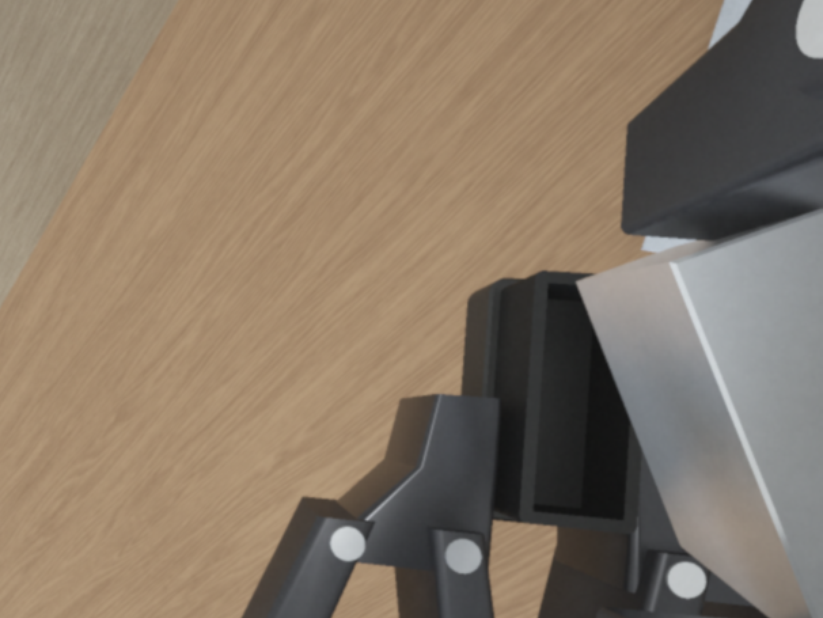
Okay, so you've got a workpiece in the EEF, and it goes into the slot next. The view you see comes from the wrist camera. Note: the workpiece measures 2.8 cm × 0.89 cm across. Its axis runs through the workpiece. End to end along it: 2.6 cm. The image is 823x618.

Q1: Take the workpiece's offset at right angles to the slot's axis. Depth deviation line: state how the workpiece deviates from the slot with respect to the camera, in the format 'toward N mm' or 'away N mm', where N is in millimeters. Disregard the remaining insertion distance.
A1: toward 2 mm

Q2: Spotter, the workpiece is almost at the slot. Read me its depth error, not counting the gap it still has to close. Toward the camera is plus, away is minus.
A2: +2 mm

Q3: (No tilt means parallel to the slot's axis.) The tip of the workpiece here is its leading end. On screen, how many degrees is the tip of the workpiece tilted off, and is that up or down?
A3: 7°, up

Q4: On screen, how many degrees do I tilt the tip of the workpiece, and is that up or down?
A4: 7°, down

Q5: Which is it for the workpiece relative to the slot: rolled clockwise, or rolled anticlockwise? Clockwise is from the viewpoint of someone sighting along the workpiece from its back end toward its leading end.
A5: Anticlockwise

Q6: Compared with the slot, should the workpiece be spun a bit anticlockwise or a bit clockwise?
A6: clockwise

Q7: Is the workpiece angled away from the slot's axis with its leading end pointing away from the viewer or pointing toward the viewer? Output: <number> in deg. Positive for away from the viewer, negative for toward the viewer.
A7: +13

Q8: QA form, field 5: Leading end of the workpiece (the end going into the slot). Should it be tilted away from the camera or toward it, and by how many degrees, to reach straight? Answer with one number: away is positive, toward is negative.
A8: -13°

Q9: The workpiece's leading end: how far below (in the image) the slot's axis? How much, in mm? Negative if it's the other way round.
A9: 0
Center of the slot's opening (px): [585, 400]
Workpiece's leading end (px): [677, 397]
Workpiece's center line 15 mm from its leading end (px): [748, 418]
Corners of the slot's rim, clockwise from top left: [548, 282], [638, 288], [624, 520], [532, 511]
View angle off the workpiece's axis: 18°
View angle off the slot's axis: 25°
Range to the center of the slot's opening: 10.8 cm
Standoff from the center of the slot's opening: 24 mm
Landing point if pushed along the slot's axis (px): [565, 401]
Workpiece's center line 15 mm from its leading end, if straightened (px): [797, 393]
